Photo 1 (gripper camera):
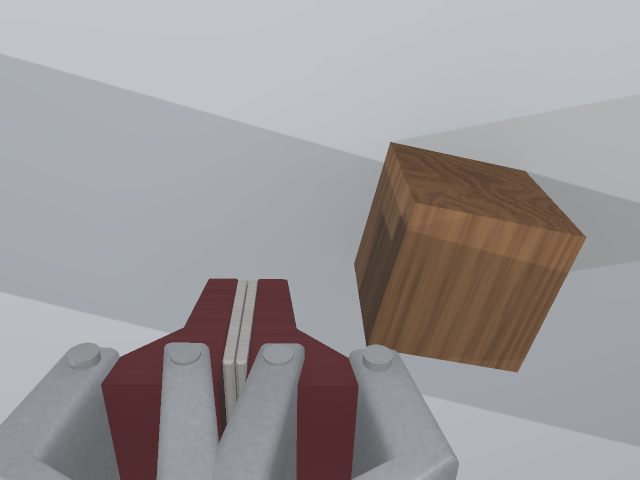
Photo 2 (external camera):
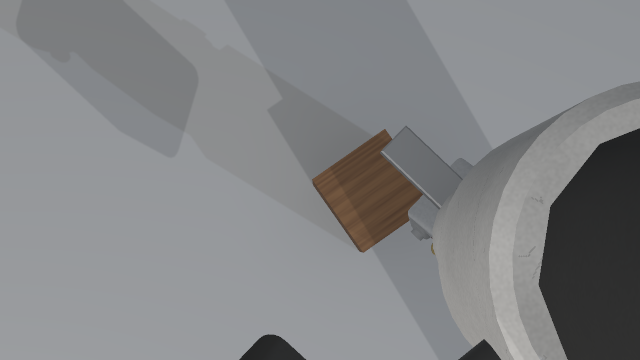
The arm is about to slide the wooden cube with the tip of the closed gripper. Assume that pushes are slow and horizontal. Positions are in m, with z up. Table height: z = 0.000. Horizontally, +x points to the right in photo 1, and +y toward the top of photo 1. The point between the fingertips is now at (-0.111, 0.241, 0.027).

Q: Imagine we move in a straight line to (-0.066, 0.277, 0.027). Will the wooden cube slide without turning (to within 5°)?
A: No

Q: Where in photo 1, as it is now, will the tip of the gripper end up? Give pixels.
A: (499, 152)

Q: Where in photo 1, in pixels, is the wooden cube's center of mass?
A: (451, 252)
